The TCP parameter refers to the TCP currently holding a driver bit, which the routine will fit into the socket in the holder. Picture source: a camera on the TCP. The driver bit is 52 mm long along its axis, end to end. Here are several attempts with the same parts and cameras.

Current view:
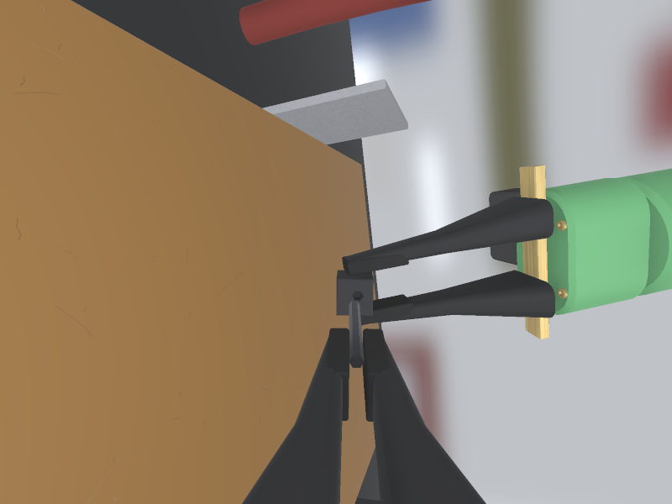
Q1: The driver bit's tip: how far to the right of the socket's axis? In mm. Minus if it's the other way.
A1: -1.6
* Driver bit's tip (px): [354, 304]

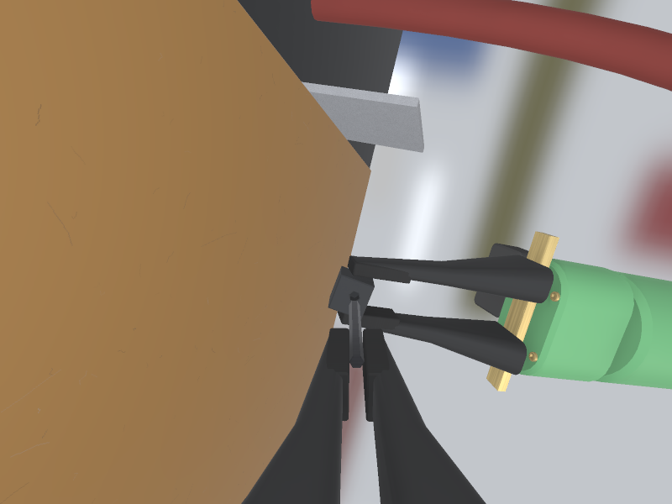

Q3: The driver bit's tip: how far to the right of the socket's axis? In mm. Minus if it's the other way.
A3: -0.1
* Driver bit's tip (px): [354, 304]

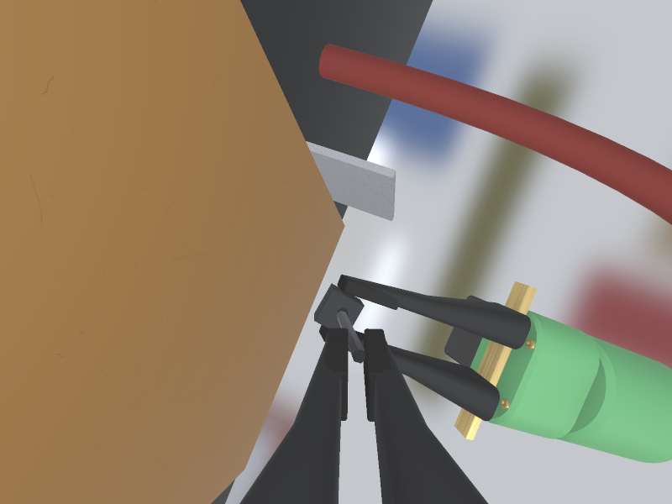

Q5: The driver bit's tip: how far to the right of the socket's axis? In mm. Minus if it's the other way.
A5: -1.0
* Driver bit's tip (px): [341, 315]

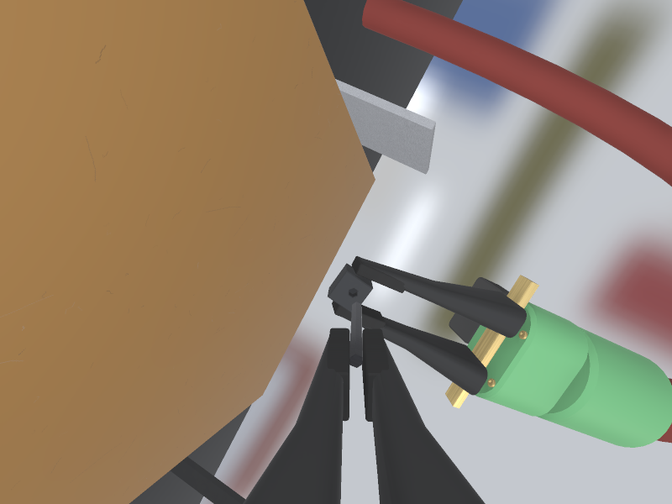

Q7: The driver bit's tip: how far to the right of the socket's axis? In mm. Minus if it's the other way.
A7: +1.4
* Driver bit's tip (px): [356, 306]

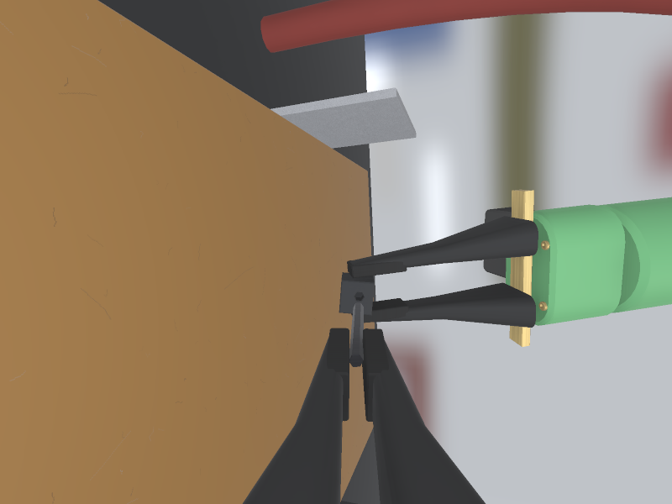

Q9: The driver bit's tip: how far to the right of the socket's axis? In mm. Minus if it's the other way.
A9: -0.4
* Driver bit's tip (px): [358, 307]

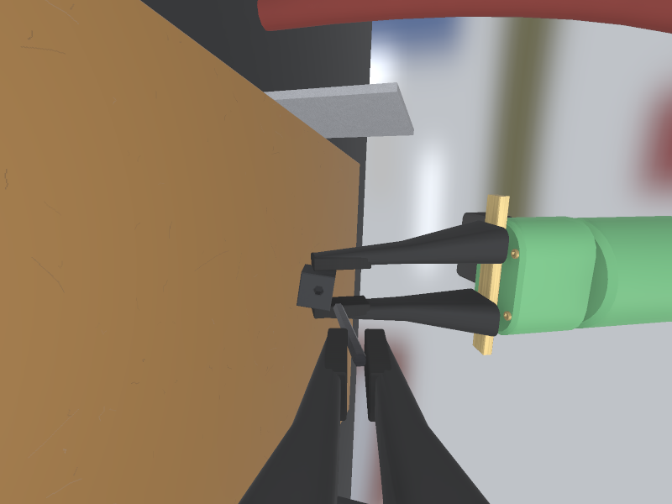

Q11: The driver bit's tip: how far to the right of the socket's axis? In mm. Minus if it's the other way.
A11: +10.3
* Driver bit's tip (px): [338, 307]

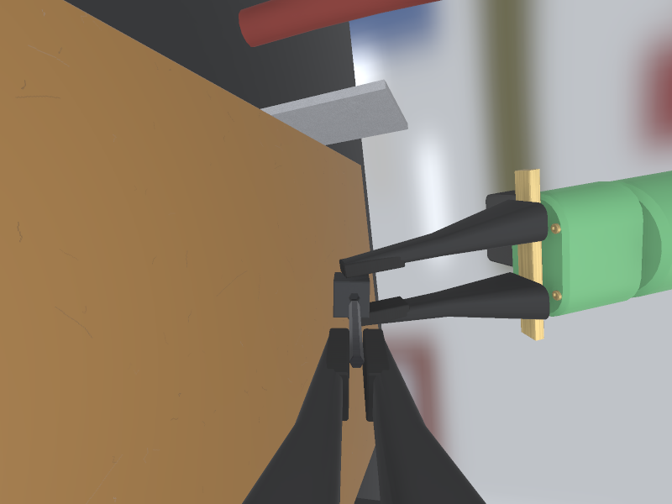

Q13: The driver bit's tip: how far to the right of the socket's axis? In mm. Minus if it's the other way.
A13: 0.0
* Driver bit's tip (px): [354, 304]

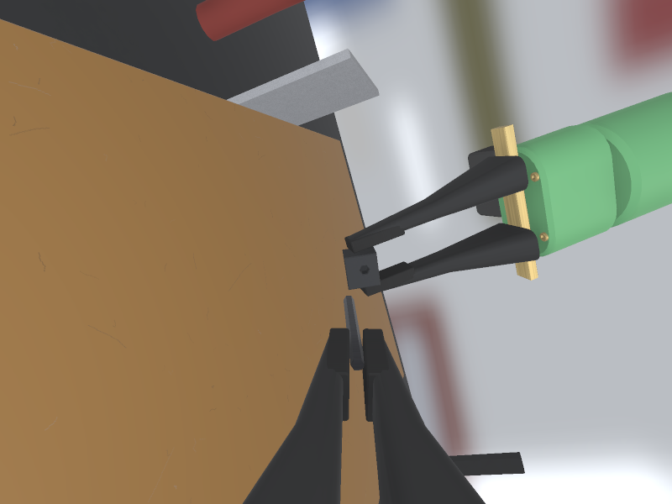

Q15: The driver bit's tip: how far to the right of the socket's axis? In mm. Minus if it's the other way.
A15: -10.3
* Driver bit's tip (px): [348, 299]
